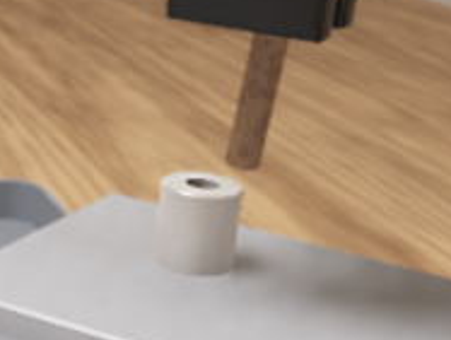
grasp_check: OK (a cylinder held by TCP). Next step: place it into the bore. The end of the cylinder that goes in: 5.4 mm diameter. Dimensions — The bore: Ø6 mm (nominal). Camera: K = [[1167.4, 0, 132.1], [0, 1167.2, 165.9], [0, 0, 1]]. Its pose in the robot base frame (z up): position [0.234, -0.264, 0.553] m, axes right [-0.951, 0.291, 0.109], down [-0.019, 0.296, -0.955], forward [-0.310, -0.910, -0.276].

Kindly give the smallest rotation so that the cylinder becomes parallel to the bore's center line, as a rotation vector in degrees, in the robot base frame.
[3, 4, 0]
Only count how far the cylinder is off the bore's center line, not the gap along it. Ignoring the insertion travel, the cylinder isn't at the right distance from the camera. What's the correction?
Move it farther from the camera.
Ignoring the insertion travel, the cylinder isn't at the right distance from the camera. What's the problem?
It's too close to the camera.
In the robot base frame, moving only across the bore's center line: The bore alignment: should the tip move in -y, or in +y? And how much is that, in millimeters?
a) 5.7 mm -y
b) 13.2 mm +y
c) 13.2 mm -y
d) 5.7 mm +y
c
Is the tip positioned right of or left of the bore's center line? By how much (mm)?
Right, 5.8 mm
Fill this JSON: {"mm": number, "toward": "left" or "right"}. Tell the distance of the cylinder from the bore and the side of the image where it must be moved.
{"mm": 5.8, "toward": "left"}
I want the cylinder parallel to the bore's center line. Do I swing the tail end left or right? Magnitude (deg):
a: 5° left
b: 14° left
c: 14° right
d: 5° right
a
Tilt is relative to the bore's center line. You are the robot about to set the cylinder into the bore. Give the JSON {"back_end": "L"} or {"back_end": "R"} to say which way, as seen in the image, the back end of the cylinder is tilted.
{"back_end": "R"}
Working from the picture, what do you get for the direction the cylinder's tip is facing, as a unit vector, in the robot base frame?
[0.07, -0.05, -1.00]
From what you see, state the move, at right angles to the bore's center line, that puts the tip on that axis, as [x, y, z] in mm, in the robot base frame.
[0.6, -13.2, 0.0]
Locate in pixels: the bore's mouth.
(202, 183)
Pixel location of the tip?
(241, 166)
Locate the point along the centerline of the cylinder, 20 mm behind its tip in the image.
(269, 42)
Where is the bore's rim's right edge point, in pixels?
(220, 186)
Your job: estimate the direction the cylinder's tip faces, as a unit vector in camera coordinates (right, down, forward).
[-0.19, 0.94, 0.30]
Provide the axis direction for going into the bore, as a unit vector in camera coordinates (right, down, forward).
[-0.11, 0.95, 0.28]
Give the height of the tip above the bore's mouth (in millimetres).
7.1 mm
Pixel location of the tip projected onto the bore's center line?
(208, 142)
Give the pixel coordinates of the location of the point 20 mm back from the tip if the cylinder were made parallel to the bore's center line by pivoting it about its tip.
(259, 39)
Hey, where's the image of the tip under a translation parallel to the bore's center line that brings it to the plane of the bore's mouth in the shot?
(235, 209)
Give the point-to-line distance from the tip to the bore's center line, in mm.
13.2 mm
